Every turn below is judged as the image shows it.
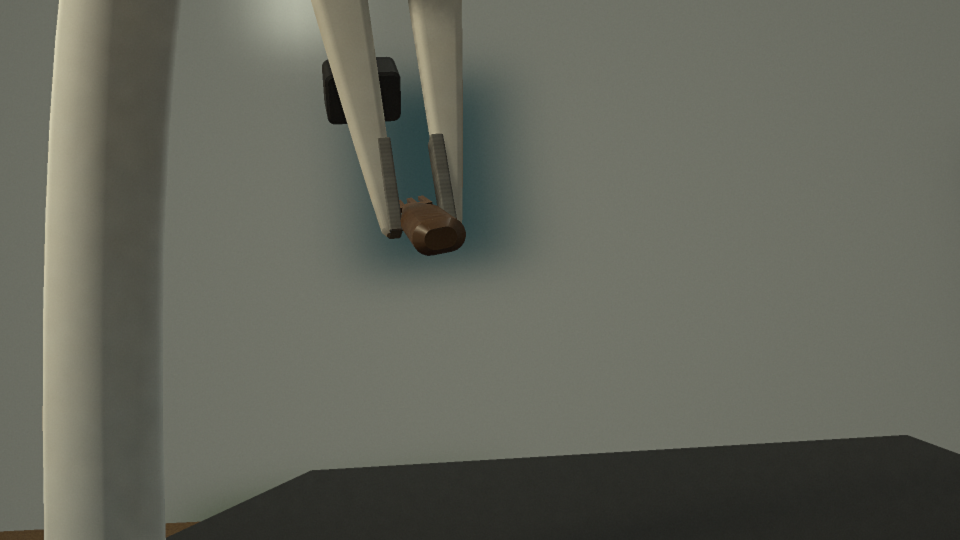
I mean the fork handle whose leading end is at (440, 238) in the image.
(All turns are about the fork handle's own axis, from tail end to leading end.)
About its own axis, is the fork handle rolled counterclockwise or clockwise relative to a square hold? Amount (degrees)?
Counterclockwise, 6.2 deg
